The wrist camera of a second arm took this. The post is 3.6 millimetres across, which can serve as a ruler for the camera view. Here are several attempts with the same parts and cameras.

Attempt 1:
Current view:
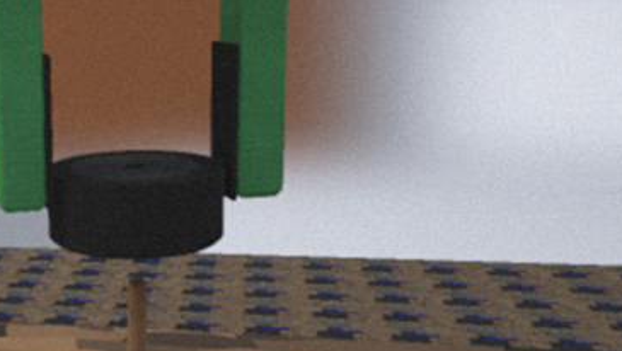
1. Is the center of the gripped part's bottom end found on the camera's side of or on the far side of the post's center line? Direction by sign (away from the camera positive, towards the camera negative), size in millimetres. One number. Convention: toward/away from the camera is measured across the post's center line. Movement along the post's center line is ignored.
-0.9
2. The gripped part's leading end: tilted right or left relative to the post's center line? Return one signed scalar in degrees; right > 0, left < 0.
1
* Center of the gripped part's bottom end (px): x=134, y=236
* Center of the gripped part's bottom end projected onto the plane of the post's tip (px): x=134, y=279

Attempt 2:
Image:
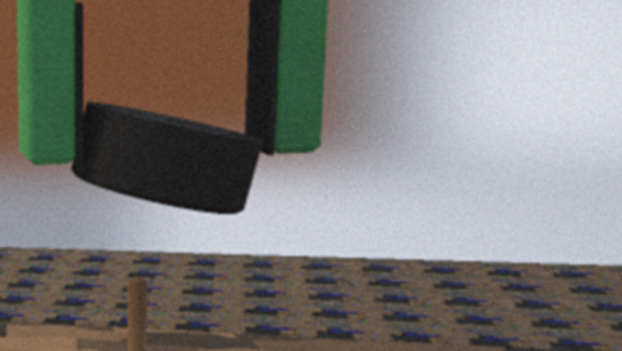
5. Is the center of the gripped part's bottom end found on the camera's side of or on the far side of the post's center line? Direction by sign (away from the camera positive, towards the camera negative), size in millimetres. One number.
-1.9
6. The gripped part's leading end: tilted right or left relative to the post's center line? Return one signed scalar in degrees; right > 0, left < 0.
-13
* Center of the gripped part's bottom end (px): x=155, y=192
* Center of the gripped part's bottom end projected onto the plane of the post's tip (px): x=154, y=281

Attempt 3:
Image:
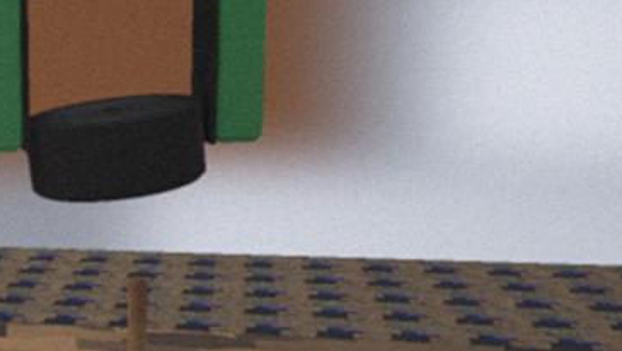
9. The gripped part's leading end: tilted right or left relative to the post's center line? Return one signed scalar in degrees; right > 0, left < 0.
6
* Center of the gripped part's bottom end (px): x=118, y=181
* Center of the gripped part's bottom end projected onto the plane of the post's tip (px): x=117, y=279

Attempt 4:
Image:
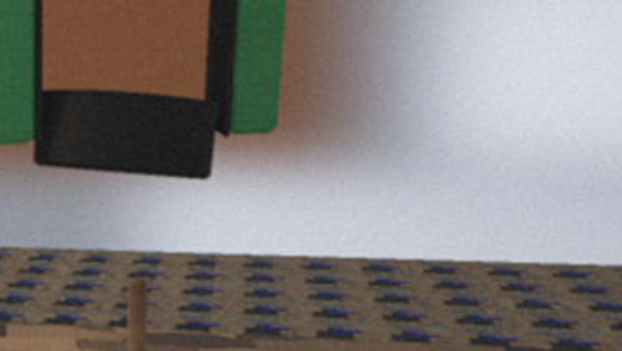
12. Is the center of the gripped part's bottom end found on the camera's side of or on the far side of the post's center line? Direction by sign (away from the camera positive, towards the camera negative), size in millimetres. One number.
-3.6
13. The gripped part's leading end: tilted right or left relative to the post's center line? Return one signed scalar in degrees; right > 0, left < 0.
-5
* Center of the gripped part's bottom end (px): x=120, y=172
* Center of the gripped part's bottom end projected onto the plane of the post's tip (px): x=119, y=283

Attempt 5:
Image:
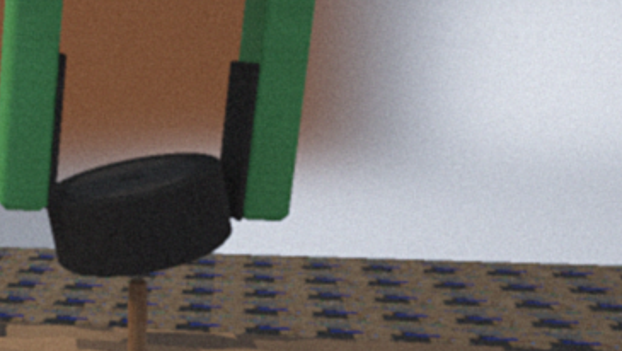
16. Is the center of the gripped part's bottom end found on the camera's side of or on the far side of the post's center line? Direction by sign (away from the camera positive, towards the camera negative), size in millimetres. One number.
-3.7
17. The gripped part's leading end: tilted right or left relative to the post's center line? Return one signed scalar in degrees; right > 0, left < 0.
11
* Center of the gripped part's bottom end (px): x=144, y=247
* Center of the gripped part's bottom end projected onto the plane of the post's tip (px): x=143, y=283
